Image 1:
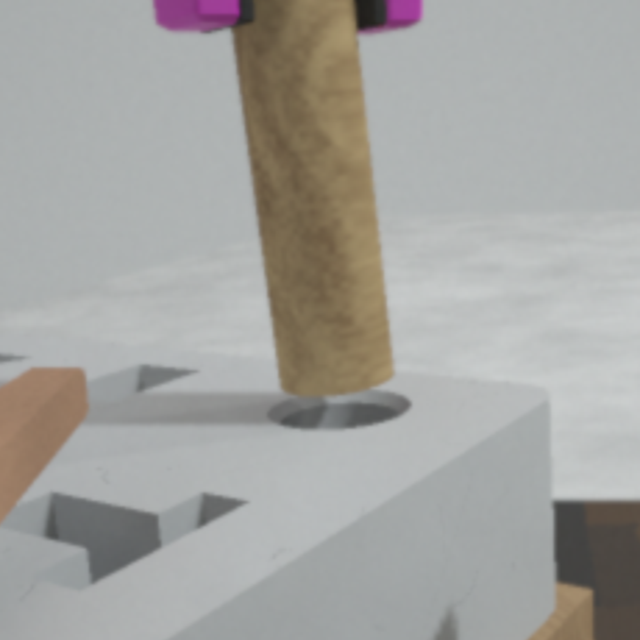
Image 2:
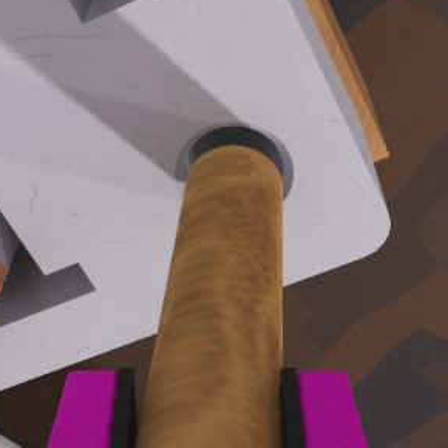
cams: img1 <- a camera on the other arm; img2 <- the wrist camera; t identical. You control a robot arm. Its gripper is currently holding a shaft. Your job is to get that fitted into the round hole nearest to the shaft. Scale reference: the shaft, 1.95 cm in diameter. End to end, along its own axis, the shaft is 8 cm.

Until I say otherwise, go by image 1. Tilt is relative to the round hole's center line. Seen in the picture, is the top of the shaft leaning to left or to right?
left

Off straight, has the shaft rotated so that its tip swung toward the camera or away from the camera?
Away from the camera

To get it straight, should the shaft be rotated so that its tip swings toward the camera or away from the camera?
Toward the camera

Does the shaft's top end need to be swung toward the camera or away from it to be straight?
The top end needs to be swung away from the camera.
